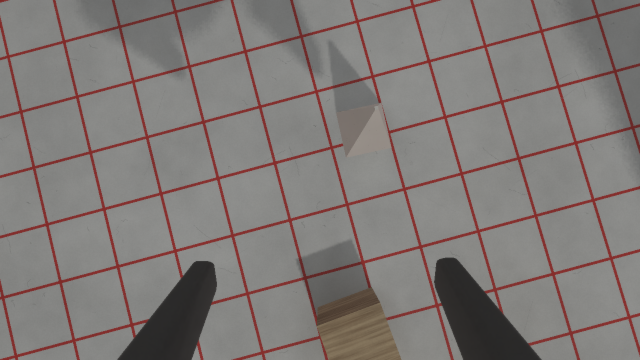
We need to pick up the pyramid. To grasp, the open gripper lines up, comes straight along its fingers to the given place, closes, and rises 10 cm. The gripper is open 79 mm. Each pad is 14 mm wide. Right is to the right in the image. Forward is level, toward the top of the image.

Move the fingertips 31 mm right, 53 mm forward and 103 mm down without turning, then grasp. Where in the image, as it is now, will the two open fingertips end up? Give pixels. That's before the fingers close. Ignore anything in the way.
[311, 158] and [435, 156]

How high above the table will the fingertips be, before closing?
27 mm

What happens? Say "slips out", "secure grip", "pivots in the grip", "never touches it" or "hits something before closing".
never touches it

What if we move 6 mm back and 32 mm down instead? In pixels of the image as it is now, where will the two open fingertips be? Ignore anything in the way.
[236, 275] and [414, 273]

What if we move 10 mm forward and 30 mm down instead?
[235, 238] and [415, 236]

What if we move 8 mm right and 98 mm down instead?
[273, 243] and [402, 241]

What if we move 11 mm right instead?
[245, 275] and [465, 272]

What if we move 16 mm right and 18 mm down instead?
[267, 266] and [462, 264]

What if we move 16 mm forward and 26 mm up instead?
[191, 238] and [459, 234]
